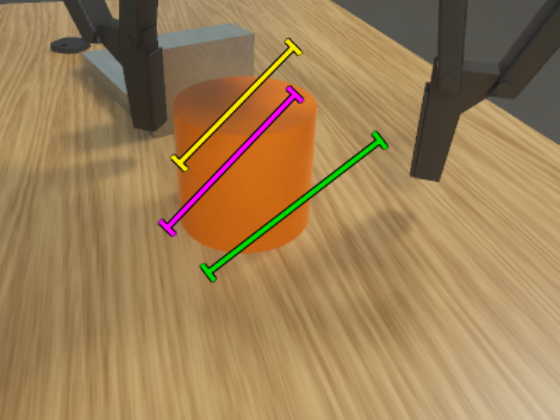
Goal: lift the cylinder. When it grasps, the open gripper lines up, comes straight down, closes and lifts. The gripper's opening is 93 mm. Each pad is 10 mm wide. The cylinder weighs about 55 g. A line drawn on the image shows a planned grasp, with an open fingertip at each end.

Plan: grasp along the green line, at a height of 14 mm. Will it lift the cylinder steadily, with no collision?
No
